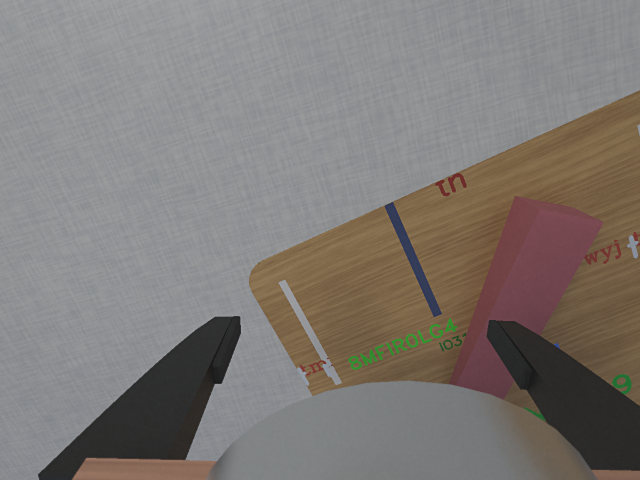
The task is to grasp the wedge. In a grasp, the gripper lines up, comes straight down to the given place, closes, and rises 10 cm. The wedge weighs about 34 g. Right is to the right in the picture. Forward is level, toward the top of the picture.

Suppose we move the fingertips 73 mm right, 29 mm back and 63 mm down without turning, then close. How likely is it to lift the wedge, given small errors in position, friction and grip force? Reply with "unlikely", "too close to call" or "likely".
likely

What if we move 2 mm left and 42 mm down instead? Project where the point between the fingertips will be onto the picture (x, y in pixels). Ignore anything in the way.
[350, 269]

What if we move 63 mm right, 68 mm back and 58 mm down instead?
[484, 391]

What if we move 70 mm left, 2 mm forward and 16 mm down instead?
[144, 292]

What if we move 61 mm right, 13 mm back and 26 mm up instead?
[623, 433]

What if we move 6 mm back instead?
[362, 343]

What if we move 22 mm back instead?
[360, 390]
